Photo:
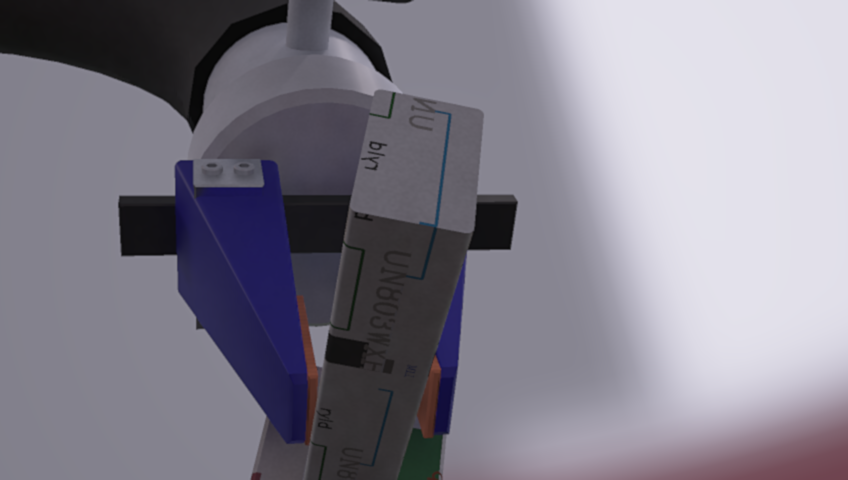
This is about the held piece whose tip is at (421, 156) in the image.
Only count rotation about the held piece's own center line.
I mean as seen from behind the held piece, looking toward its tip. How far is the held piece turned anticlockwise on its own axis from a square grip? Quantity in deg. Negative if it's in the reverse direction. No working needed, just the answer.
+15
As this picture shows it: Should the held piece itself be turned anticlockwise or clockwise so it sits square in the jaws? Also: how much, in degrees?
anticlockwise, 15°
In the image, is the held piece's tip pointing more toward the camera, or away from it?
toward
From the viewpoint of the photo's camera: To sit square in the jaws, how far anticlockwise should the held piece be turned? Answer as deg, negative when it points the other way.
+15
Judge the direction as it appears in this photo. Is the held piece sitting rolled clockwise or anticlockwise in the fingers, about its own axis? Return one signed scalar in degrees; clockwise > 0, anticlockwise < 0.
+15
